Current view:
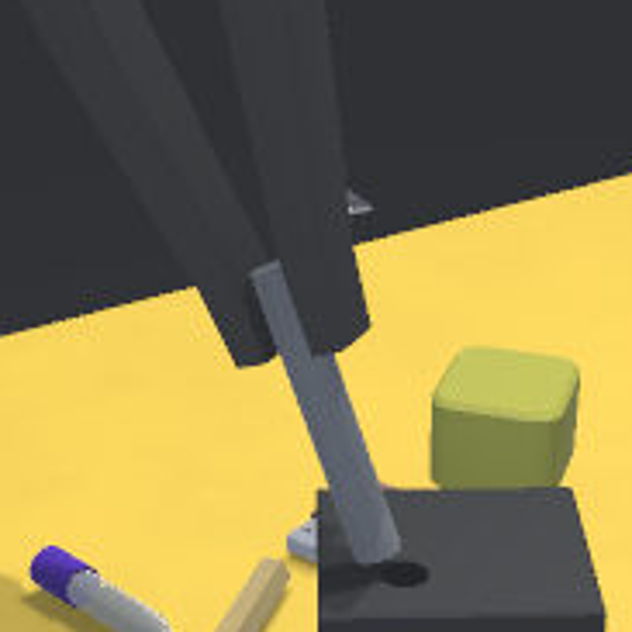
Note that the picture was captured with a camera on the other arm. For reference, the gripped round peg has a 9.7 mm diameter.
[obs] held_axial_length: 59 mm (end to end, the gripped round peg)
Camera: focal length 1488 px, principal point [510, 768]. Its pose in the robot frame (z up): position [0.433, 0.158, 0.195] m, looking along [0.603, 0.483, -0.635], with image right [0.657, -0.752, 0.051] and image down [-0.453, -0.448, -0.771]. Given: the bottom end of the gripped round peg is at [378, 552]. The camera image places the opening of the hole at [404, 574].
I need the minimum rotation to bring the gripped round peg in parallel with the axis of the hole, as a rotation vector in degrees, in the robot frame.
[19, 7, 0]
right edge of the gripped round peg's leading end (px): [401, 545]
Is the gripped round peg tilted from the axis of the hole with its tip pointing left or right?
right
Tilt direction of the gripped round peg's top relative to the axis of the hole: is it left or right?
left
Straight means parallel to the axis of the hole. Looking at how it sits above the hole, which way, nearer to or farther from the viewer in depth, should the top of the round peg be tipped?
Toward the viewer
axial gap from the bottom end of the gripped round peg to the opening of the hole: 0.3 cm
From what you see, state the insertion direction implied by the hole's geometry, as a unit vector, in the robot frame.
[0.00, 0.00, -1.00]
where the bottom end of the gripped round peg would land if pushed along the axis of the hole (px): [378, 567]
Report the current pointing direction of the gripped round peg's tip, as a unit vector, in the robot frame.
[0.12, -0.32, -0.94]
